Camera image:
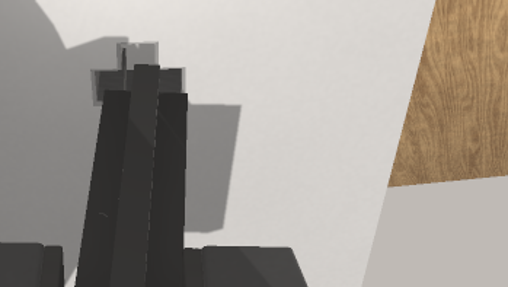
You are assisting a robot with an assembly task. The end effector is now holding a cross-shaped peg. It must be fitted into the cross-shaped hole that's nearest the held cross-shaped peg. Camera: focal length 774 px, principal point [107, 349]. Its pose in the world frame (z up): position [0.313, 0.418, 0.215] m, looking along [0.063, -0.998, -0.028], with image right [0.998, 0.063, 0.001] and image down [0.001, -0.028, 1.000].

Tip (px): [145, 102]
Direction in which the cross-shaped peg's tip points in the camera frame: [0.08, -0.76, 0.64]
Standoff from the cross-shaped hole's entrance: 8.6 mm
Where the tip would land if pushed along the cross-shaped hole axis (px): [146, 64]
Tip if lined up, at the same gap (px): [137, 125]
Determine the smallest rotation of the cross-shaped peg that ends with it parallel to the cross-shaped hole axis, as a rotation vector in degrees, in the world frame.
[-1, 1, -1]
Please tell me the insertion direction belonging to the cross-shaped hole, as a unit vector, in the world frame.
[0.09, -0.64, -0.76]
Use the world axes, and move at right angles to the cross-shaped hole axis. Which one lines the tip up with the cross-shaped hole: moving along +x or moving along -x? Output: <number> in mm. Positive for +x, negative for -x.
-0.8
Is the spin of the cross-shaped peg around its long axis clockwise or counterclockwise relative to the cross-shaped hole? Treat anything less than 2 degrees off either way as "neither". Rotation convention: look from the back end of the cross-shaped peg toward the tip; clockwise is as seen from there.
Clockwise
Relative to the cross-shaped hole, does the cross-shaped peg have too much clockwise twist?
Yes.
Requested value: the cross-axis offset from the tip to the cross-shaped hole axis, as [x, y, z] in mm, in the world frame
[-0.8, -2.4, 1.9]
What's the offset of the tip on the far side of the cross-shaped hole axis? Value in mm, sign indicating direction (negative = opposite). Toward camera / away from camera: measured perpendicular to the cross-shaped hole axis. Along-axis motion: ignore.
-3.0
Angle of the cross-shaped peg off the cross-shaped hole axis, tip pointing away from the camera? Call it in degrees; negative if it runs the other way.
-1
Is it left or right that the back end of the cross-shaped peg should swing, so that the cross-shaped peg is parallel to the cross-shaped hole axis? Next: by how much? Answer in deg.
Right, 2 degrees
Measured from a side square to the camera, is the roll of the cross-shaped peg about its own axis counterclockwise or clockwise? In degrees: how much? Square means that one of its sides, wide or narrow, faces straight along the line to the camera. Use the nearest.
Counterclockwise, 2 degrees
